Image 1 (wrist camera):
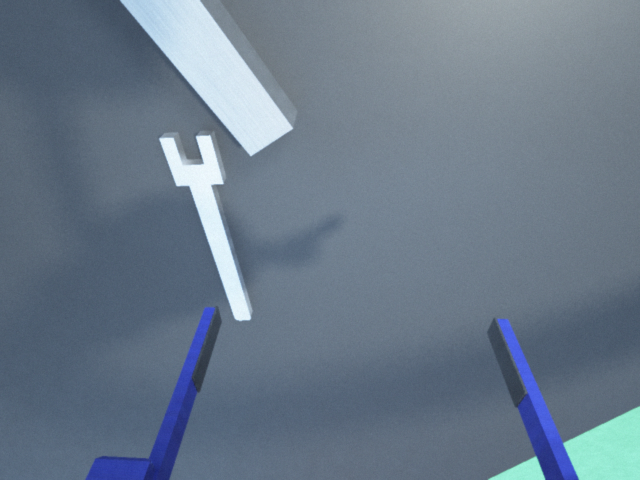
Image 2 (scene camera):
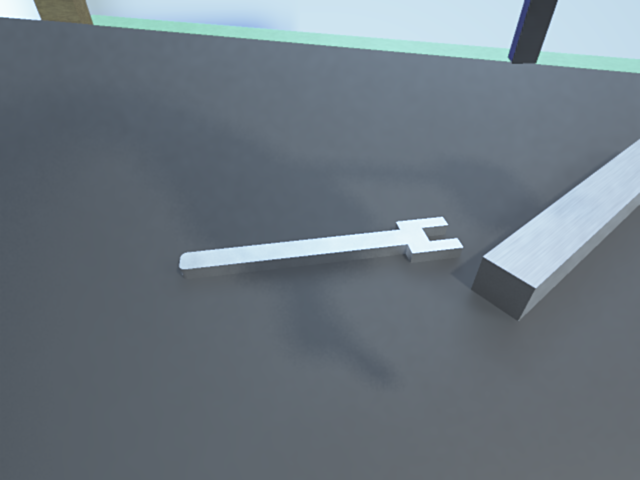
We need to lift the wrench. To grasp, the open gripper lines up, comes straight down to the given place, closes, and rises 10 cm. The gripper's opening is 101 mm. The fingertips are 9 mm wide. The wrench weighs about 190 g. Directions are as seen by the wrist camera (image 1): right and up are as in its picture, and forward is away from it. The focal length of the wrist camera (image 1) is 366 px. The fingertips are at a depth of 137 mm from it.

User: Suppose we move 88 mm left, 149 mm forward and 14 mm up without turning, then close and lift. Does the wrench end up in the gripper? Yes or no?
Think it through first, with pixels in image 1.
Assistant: Open fingertips: [159, 257] and [288, 262]
Their height above the table: 6 mm
Way in: clear.
The fingers overlap it by 3 mm from their tips.
Width at the pads: 14 mm
Once gripped, the pads press on it head-on.
Weight: about 190 g
Center of mass: [218, 234], 24 mm horizontally from the middle of where it's gripped
The pads can hold that.
Answer: Yes
